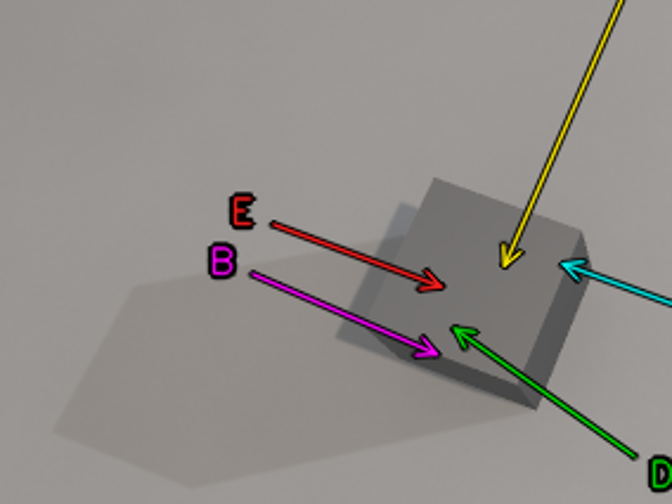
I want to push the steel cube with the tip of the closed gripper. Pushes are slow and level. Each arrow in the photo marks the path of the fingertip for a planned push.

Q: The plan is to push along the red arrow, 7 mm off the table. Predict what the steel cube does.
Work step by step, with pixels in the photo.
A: The push goes from (273, 224) to (440, 286).
In the photo, it goes mostly right.
The center of mass is at (486, 297). Projected to the push's height, it's at (491, 304).
The push's line passes through the center of mass.
Pushing right, through the center of mass, slides it with almost no turn.
Answer: It slides along with almost no turn.
